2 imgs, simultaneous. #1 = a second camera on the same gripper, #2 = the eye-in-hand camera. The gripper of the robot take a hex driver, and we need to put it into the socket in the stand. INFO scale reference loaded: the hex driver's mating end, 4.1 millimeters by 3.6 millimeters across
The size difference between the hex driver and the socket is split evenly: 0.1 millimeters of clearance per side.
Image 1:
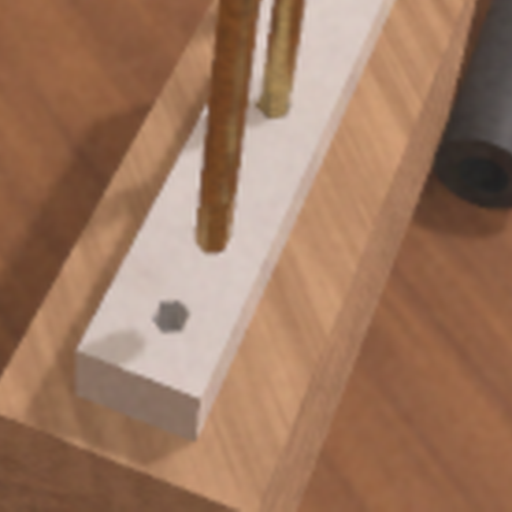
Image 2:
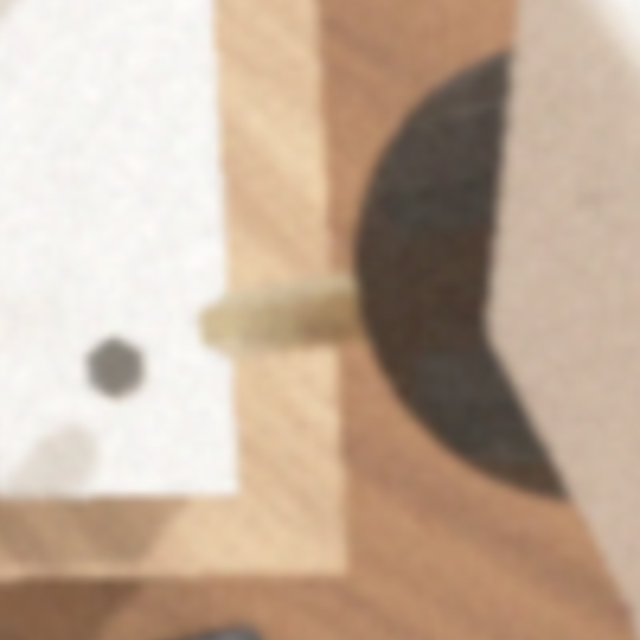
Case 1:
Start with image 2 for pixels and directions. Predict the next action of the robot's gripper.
Move the hex driver 3.3 mm left and 2.1 mm down in the image. Then push it straight in.
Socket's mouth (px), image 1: (170, 315)
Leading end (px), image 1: (212, 240)
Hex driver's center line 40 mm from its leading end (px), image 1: (238, 10)
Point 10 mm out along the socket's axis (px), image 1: (175, 268)
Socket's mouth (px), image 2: (115, 369)
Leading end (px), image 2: (225, 326)
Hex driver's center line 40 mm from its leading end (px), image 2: (424, 295)
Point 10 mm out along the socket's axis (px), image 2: (153, 364)
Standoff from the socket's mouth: 14.6 mm
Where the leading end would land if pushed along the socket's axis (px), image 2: (166, 336)
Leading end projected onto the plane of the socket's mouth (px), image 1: (204, 310)
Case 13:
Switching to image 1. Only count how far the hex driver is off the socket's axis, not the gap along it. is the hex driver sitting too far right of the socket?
yes
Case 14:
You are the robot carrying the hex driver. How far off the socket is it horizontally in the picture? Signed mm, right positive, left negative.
+3.9 mm
